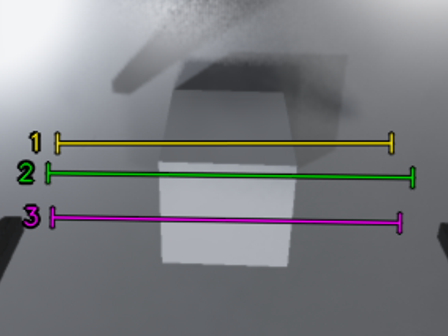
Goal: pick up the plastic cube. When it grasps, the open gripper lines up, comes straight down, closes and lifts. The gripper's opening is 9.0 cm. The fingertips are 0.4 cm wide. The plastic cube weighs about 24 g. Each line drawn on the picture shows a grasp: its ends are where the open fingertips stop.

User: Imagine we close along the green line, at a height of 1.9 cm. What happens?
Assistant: It's held firmly, and lifts cleanly.
